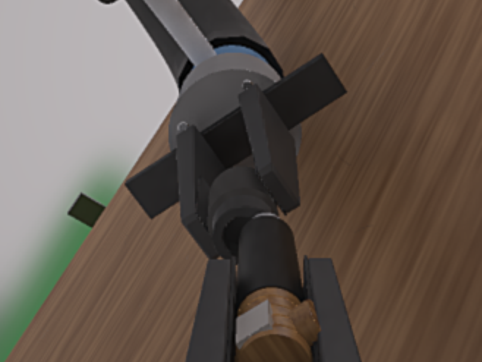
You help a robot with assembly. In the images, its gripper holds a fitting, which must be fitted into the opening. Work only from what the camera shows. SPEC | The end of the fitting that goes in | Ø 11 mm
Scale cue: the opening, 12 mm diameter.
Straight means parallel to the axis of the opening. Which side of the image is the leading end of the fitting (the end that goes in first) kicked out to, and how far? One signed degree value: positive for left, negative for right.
-3°

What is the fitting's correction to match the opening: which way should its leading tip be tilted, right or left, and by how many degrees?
Left, 3 degrees

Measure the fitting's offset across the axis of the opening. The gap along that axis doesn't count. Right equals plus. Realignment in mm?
-6.0 mm

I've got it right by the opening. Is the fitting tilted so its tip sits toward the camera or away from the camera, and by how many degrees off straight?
Tip away from the camera, 3°

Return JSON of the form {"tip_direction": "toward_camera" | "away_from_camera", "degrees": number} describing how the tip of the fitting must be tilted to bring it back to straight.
{"tip_direction": "toward_camera", "degrees": 3}

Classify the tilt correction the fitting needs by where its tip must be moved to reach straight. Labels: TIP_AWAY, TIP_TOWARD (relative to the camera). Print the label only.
TIP_TOWARD

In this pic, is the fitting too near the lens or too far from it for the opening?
Too near
